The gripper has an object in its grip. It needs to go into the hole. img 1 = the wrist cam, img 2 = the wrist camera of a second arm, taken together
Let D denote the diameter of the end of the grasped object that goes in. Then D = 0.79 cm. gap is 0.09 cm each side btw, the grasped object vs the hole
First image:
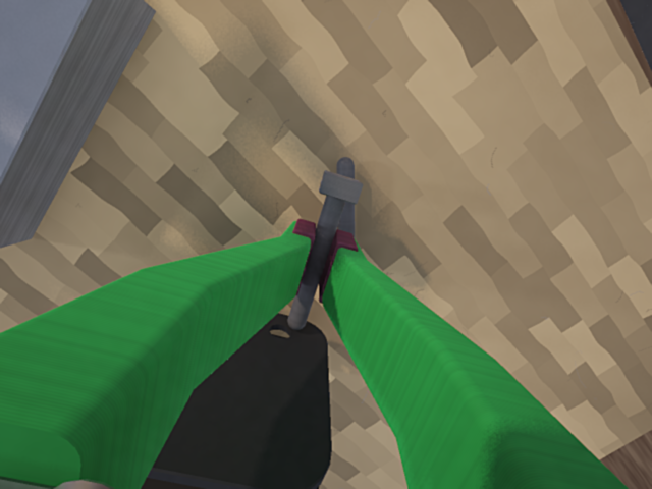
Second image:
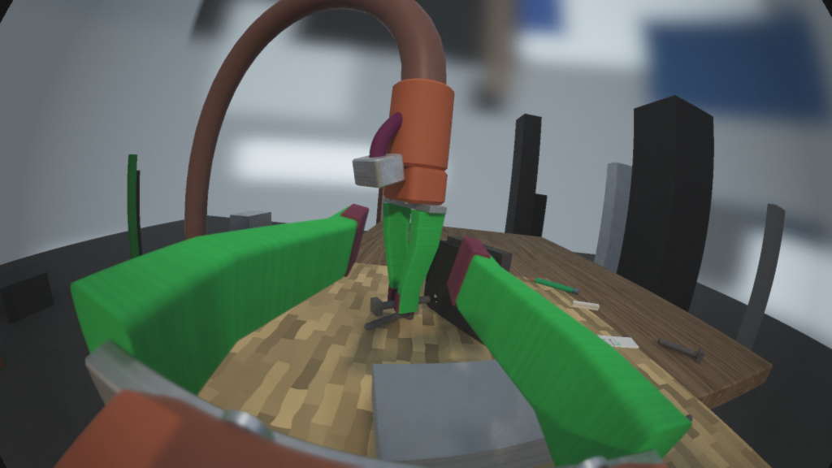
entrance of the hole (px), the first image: (280, 331)
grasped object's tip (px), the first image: (294, 328)
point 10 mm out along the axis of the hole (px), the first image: (286, 310)
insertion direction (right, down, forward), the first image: [-0.29, 0.92, 0.27]
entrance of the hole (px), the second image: (434, 298)
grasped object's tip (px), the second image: (430, 298)
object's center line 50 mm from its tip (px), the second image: (388, 305)
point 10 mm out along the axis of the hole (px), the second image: (426, 299)
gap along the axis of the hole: 1.6 mm
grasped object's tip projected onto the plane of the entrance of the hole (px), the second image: (431, 298)
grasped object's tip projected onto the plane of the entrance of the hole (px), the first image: (293, 331)
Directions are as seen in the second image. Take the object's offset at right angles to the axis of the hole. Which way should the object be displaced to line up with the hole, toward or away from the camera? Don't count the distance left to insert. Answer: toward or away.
toward
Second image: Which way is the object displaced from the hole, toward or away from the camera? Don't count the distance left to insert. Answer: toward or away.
away
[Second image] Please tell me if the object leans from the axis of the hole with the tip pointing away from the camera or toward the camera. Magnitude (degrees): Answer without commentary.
toward, 1°
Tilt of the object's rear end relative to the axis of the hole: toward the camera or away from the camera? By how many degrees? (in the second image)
away, 1°
